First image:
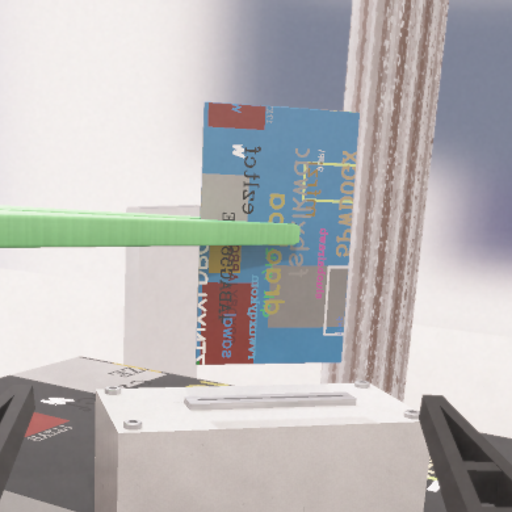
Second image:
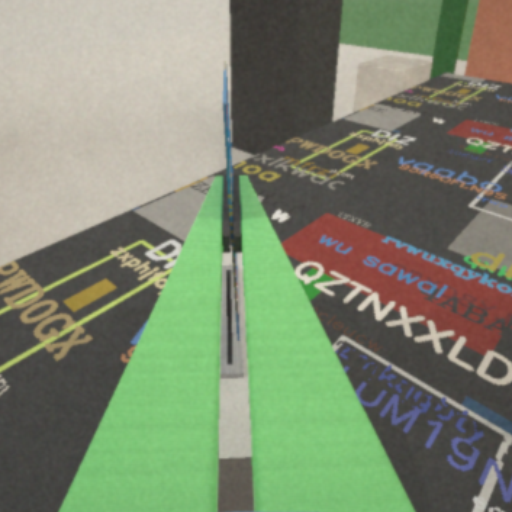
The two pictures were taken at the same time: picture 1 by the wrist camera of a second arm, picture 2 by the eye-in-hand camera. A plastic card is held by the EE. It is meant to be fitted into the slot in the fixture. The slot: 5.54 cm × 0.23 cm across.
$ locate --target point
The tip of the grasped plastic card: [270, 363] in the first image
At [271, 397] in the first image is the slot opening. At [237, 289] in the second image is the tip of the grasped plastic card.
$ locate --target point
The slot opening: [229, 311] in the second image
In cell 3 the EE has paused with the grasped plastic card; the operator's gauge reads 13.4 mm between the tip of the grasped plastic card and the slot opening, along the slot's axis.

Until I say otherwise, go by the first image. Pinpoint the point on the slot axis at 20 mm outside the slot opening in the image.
[275, 343]
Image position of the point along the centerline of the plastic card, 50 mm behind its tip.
[277, 218]
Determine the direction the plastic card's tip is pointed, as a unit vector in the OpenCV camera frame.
[-0.04, 0.97, 0.23]
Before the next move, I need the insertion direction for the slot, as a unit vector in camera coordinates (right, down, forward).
[-0.05, 0.96, 0.26]
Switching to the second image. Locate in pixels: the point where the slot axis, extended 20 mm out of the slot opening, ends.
[228, 272]
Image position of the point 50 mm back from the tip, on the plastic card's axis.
[230, 178]
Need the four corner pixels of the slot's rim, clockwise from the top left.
[226, 270], [231, 270], [233, 364], [226, 364]
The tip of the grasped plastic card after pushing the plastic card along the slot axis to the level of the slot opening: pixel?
[237, 315]
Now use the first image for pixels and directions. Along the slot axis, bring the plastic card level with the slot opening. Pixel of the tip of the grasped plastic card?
[267, 400]
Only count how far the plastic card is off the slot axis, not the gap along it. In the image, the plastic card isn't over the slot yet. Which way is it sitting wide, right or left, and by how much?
Left, 1 mm
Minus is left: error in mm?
-1 mm
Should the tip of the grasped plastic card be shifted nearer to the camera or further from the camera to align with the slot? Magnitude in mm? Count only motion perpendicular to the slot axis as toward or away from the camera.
Further, 4 mm
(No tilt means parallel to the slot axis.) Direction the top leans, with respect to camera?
Away from the camera.
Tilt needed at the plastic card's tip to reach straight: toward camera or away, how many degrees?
Away, 2°
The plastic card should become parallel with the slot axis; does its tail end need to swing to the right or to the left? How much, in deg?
Right, 1°
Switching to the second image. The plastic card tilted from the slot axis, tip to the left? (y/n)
No
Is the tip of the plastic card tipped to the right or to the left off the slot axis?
Right
